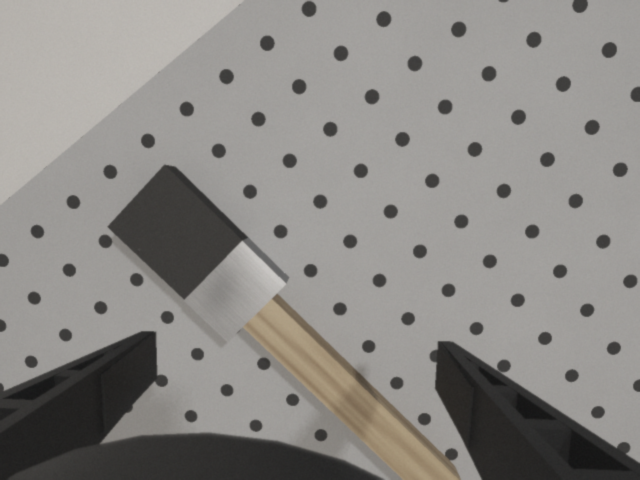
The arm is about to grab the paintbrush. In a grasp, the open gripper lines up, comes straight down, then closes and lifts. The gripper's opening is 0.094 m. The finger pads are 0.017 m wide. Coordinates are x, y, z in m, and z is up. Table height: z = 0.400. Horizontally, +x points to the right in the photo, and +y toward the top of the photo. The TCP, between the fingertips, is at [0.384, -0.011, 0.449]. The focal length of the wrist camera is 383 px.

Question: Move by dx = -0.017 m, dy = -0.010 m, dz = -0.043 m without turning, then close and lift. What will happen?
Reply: It's held firmly, and lifts cleanly.

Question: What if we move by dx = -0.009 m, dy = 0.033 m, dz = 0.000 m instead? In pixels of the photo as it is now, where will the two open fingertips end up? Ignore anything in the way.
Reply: [125, 257] and [412, 266]

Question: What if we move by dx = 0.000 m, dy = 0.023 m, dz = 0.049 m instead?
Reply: [43, 347] and [508, 364]
